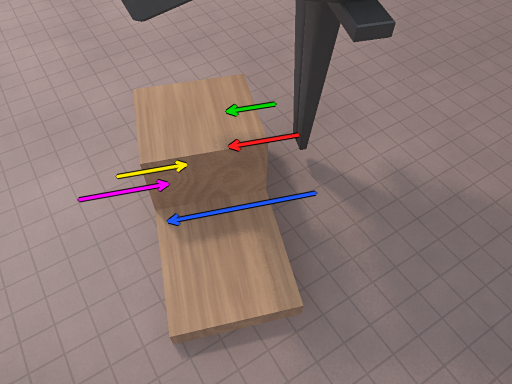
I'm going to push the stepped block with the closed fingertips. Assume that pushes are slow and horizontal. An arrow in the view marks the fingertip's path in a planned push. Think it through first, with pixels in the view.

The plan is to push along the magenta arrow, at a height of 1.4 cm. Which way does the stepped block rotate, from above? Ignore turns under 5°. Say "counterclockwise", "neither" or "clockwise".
Center of mass: (206, 169)
Path: (79, 199) to (166, 184)
The line of the push goes through the center of mass.
That leaves almost no lever to turn it.
Answer: neither
